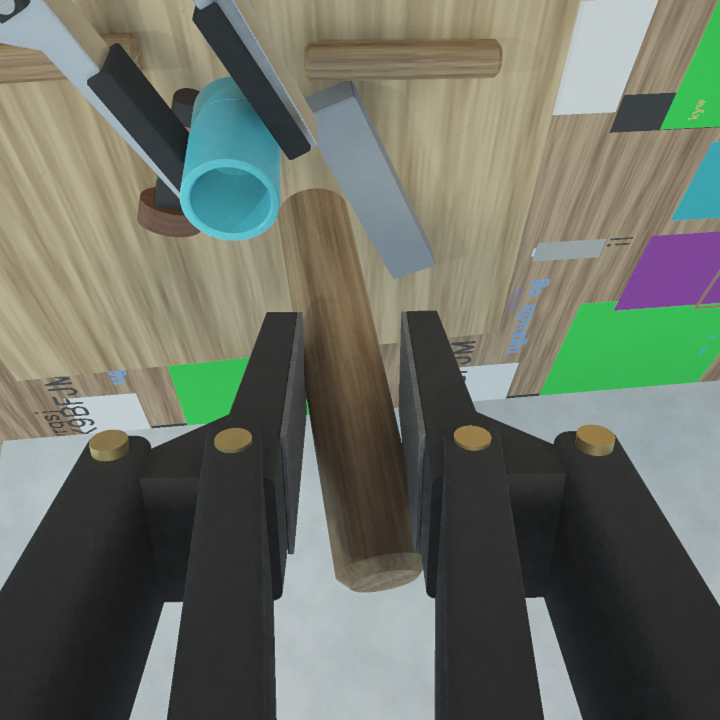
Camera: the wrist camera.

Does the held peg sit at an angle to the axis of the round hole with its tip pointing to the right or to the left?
Left
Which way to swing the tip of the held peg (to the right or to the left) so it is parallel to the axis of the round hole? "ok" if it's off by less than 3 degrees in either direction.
Right
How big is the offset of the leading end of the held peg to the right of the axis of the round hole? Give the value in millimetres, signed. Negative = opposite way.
17.0
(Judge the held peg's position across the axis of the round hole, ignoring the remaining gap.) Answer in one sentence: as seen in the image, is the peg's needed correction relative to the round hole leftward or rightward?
Its needed correction is leftward.
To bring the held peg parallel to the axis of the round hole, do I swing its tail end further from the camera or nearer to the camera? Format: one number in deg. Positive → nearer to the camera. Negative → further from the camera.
8
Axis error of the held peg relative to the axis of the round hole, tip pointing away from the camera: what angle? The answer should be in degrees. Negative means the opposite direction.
-8
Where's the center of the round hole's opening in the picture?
(230, 203)
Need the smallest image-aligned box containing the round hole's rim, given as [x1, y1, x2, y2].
[189, 169, 270, 234]
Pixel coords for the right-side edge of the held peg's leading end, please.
(336, 206)
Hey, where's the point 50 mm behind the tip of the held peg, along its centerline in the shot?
(352, 415)
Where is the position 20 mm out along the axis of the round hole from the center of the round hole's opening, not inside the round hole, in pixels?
(225, 266)
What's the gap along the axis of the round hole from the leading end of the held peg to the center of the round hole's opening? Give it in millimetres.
2.0 mm
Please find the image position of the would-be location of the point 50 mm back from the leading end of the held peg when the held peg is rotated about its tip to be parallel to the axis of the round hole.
(318, 393)
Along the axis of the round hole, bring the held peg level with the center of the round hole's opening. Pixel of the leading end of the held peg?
(311, 201)
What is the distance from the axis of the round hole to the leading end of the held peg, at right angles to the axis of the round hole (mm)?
17.0 mm
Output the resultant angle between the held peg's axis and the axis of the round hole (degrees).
11 degrees
